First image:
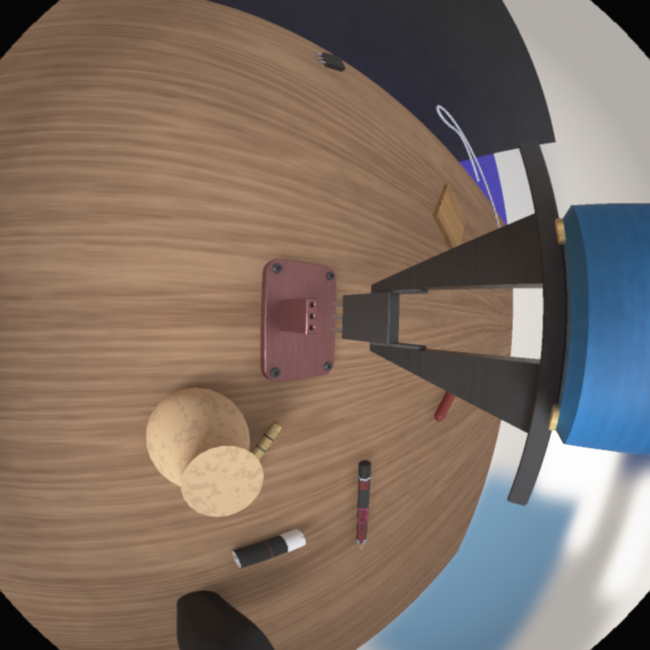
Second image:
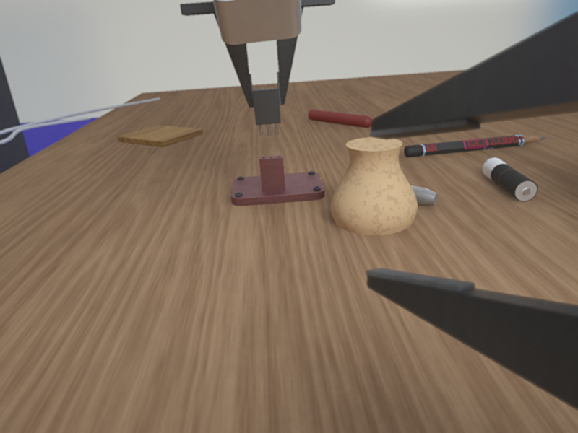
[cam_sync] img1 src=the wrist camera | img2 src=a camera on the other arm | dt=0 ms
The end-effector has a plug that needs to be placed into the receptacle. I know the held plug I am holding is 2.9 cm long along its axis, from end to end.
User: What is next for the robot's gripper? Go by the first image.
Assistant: It's lined up and straight, so slide it straight in.
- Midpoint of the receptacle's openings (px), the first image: (312, 316)
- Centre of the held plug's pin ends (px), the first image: (333, 316)
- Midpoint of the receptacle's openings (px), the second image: (271, 157)
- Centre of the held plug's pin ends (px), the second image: (269, 135)
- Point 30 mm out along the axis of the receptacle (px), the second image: (267, 111)
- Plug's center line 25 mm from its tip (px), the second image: (266, 96)
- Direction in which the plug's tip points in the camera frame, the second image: [0.07, 0.92, 0.38]
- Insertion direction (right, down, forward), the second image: [0.06, 0.92, 0.39]
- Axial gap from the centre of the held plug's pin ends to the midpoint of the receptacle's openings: 14.7 mm
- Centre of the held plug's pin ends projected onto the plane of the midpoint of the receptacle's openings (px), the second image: (271, 157)
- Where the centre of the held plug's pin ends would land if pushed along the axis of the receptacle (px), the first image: (311, 316)
